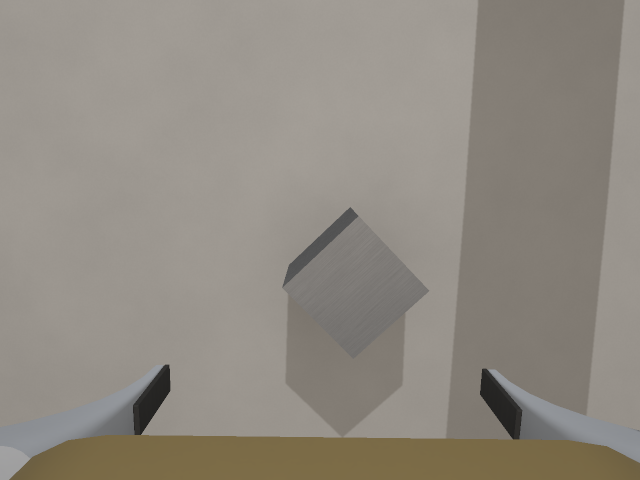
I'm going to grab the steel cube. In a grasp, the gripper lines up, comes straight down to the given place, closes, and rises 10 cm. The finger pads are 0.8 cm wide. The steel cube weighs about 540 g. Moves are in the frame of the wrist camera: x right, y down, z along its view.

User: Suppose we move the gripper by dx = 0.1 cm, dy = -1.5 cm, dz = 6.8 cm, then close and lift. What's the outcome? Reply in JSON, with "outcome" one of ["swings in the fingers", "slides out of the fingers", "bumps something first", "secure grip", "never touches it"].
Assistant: {"outcome": "slides out of the fingers"}

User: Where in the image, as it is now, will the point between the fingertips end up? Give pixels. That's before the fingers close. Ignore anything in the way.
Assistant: (326, 296)

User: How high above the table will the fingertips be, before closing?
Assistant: 1.6 cm

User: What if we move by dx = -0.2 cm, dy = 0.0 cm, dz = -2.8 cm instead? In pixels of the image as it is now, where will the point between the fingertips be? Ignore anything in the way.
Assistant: (320, 420)

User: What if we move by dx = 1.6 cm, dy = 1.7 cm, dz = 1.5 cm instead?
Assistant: (373, 416)

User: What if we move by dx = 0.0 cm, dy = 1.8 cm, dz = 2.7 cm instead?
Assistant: (325, 404)

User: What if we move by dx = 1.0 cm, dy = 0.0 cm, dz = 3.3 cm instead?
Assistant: (352, 350)
